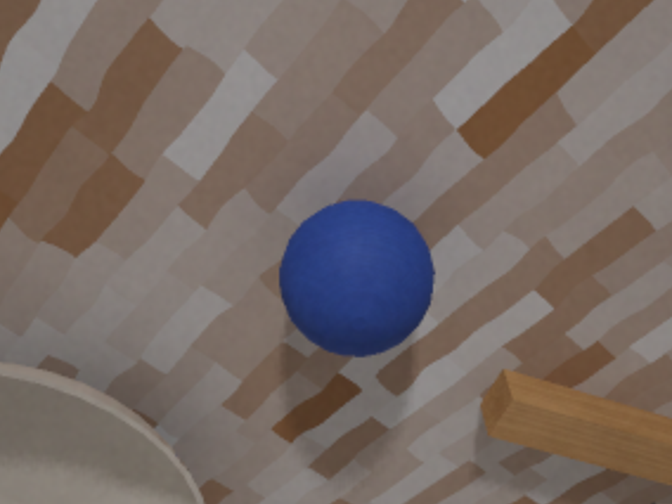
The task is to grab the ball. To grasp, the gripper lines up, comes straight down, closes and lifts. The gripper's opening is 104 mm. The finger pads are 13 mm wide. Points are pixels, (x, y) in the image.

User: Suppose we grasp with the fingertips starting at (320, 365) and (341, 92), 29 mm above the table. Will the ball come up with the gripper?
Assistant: Yes.
